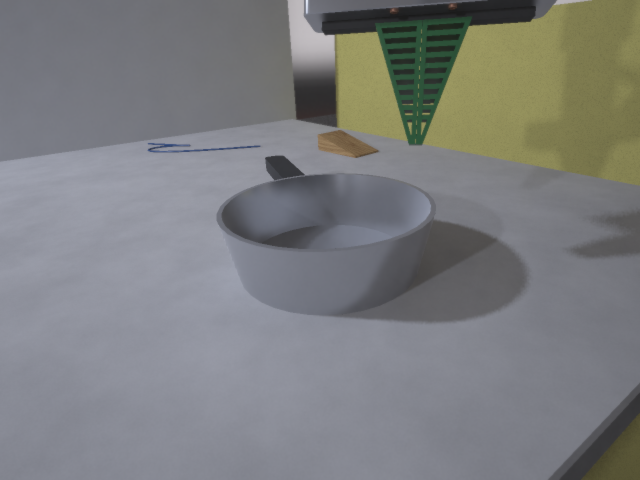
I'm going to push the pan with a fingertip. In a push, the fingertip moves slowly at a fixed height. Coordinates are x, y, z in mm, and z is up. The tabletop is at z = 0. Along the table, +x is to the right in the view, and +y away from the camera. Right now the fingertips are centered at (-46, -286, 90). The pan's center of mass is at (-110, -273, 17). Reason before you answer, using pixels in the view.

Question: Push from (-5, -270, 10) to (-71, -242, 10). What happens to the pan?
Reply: Center of mass: (324, 239)
Path: (457, 239) to (370, 229)
Looking along the push, its line passes 44 mm right of the center of mass.
Pushing on the right turns it counterclockwise.
Answer: It slides, and turns counterclockwise by about 25° (seen from above).
